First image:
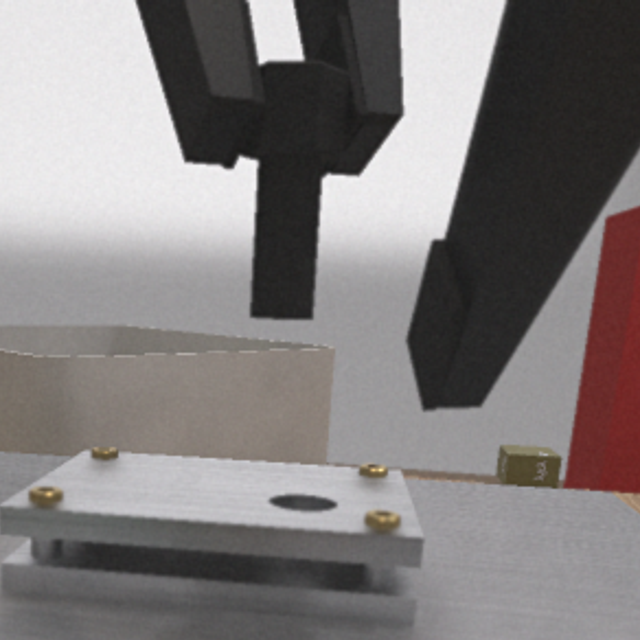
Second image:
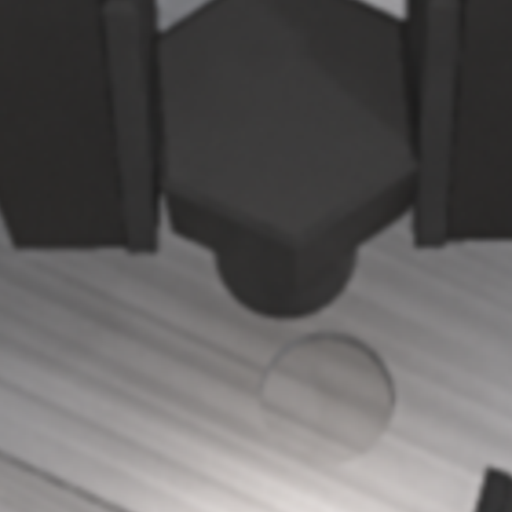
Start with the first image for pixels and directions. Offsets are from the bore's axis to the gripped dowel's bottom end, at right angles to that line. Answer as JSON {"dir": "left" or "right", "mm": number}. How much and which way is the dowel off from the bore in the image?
{"dir": "left", "mm": 5.3}
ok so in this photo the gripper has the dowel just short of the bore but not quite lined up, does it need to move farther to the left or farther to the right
farther to the right
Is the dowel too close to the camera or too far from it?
Too far
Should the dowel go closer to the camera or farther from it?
Closer
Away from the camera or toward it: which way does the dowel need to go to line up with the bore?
toward
